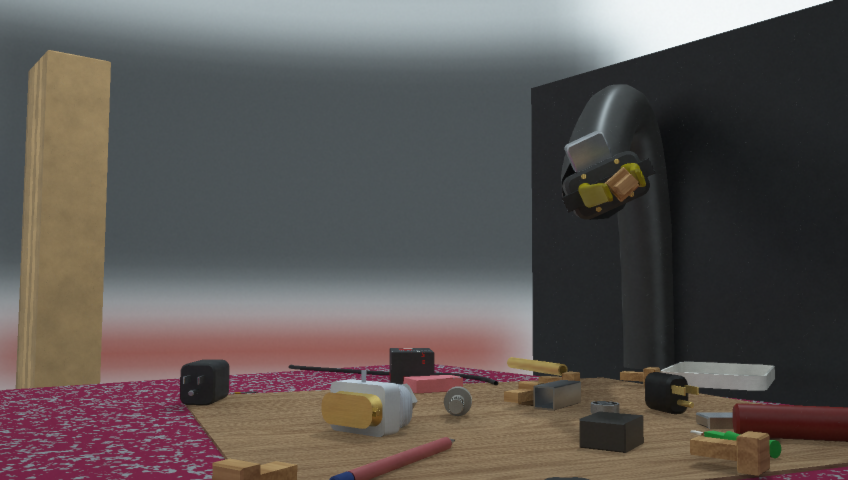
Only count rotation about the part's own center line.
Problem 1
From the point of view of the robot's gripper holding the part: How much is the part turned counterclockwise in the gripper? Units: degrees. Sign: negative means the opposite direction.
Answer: -18
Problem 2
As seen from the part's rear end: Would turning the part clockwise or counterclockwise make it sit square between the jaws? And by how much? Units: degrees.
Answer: counterclockwise, 18 degrees
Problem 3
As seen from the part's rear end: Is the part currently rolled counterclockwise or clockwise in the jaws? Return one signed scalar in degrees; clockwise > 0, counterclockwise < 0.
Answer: 18
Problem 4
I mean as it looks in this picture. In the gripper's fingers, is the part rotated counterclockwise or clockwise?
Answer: counterclockwise
